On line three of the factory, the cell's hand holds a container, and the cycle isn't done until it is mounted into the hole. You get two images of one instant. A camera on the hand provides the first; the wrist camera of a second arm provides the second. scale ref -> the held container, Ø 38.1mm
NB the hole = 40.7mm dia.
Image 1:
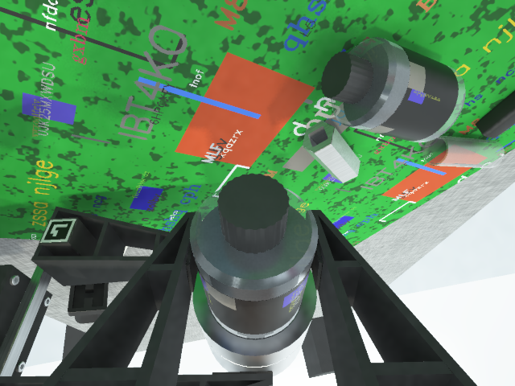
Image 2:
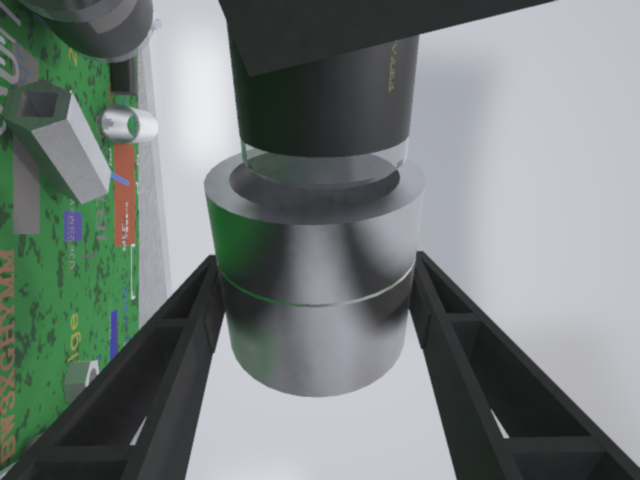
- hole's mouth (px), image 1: (254, 288)
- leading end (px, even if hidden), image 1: (254, 290)
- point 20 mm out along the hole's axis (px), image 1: (254, 266)
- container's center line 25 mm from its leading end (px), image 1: (254, 262)
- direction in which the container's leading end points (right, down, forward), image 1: [0.01, 0.63, 0.77]
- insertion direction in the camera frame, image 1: [0.01, 0.63, 0.77]
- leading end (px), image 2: (324, 160)
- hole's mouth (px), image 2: (314, 173)
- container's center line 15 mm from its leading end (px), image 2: (323, 94)
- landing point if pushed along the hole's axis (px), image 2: (324, 172)
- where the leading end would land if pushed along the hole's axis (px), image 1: (254, 293)
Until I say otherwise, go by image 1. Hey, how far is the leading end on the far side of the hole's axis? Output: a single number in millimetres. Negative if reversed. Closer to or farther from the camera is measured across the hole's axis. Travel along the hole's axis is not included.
-2.3
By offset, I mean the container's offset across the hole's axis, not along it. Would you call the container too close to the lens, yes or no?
Yes
